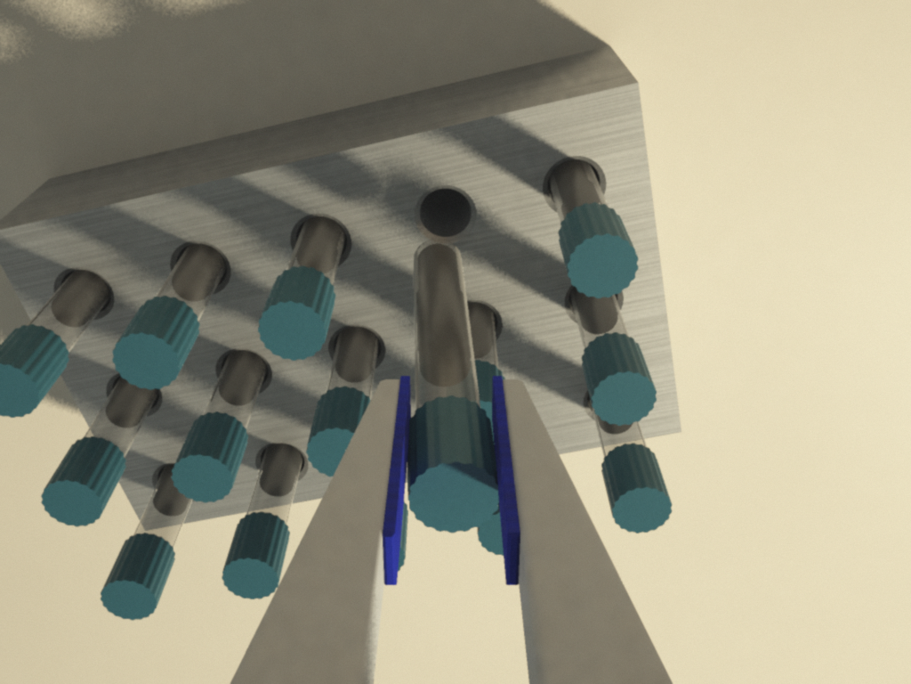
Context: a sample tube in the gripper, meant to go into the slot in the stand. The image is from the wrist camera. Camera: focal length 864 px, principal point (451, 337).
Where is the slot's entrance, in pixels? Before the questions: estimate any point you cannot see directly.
(445, 214)
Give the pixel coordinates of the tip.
(437, 258)
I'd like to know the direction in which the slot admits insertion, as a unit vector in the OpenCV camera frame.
[0.00, -0.50, 0.87]
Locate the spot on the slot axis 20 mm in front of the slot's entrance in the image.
(444, 255)
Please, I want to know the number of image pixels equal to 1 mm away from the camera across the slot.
4.6
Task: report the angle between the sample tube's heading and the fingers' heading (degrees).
7
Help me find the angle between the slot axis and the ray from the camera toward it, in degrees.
22
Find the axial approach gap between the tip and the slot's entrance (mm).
15.2
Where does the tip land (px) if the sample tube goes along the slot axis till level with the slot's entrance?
(438, 227)
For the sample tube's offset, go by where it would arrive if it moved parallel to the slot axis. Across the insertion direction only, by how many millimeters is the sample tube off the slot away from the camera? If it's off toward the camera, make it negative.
+2.9 mm
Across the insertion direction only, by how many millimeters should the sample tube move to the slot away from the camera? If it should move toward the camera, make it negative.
-2.9 mm
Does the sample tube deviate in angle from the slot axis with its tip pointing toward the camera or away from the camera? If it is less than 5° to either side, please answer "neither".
neither
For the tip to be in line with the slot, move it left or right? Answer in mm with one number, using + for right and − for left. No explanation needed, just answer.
1.4
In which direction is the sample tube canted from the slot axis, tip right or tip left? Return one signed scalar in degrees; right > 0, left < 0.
-3
